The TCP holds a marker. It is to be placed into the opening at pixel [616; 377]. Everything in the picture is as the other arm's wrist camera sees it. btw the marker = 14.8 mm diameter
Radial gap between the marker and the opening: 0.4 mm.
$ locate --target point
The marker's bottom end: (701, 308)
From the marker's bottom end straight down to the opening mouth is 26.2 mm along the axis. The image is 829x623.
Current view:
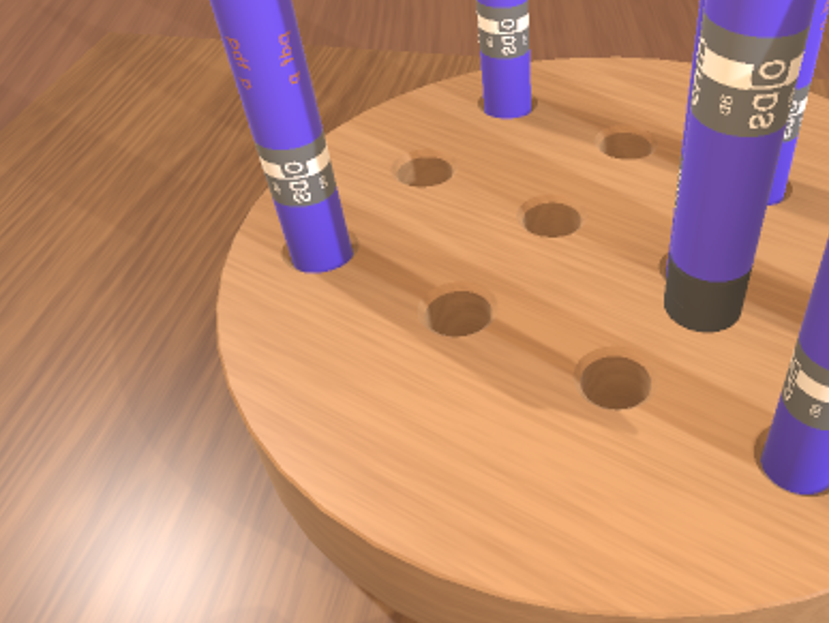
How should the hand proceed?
Shift the marker 15 mm left and 4 mm away from the camera. Then push it straight in.
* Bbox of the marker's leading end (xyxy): [668, 285, 735, 332]
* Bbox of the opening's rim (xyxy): [580, 351, 652, 404]
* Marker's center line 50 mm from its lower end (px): (749, 57)
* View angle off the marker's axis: 47°
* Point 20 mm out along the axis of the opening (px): (621, 310)
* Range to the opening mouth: 17.5 cm
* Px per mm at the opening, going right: 4.6
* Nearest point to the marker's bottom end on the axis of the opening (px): (623, 286)
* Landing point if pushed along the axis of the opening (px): (686, 398)
